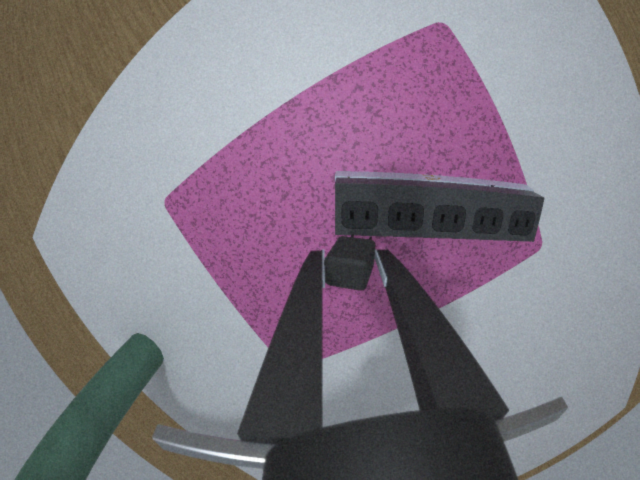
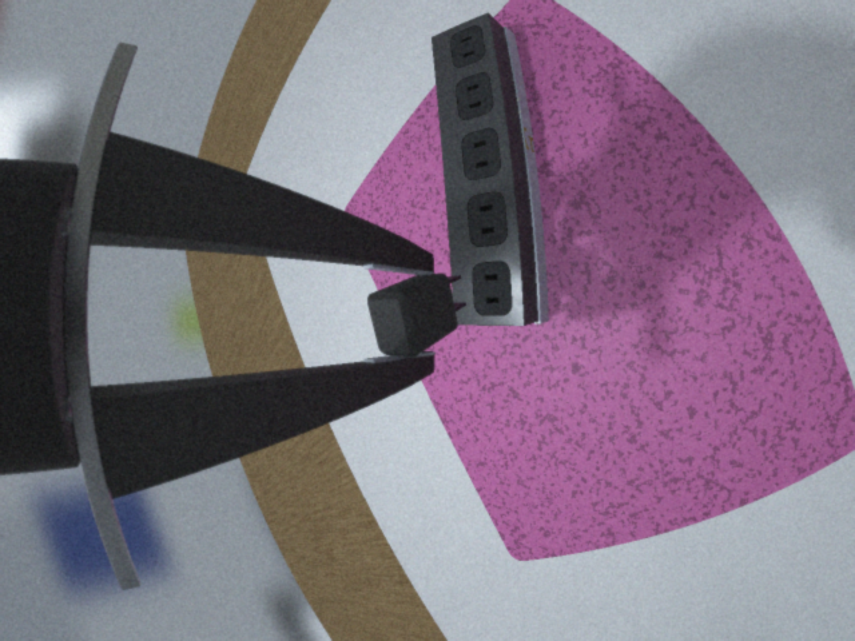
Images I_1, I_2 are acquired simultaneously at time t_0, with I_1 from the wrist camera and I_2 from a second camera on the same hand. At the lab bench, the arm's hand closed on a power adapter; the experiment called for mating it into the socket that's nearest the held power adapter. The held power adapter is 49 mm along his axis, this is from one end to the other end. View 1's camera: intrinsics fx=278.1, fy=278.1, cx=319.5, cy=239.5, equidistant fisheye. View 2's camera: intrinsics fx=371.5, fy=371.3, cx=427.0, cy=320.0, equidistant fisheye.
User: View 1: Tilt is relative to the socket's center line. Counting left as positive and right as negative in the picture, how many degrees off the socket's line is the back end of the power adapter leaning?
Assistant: 12°
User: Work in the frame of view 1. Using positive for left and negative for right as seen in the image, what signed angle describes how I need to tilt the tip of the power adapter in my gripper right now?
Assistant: 12°
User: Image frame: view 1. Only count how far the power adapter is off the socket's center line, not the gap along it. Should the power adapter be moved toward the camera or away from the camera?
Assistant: toward the camera
